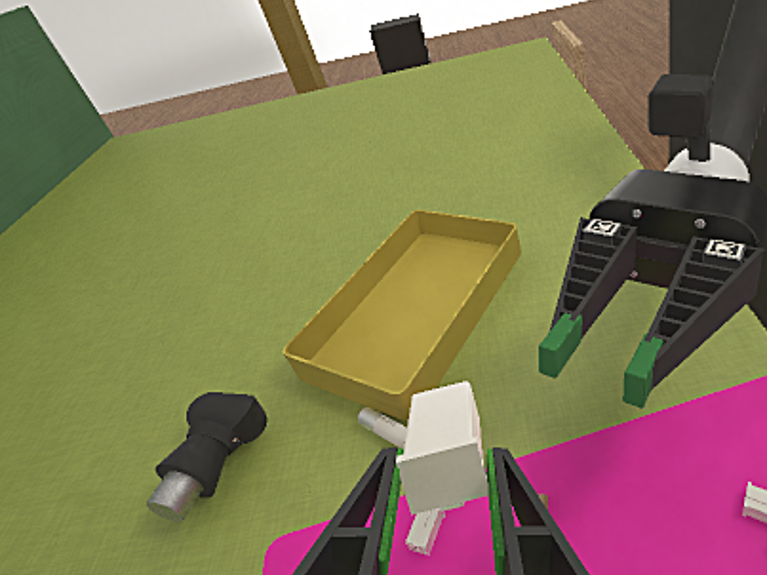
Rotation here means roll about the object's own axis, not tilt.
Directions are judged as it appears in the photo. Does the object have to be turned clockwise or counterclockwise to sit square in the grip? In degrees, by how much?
clockwise, 15.6°

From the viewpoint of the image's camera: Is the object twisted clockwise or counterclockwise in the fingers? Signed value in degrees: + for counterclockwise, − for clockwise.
15.6

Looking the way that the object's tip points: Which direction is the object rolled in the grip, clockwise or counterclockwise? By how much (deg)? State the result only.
counterclockwise, 15.6°

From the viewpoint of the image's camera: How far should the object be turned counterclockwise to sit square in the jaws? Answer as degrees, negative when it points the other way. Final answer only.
-15.6
